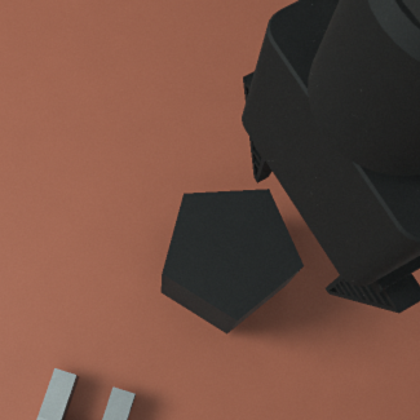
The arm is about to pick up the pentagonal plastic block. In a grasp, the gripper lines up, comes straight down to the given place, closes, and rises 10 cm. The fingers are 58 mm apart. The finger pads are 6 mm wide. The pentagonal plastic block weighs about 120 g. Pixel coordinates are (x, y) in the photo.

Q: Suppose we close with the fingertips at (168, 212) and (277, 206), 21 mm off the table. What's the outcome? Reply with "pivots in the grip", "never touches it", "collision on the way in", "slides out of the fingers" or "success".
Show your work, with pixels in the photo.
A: Way in: clear.
The fingers overlap it by 19 mm from their tips.
Width at the pads: 46 mm
Once gripped, the pads press on it about 20° from head-on.
Weight: about 120 g
Center of mass: (226, 259), 29 mm horizontally from the middle of where it's gripped
The pads can hold that.
Answer: success
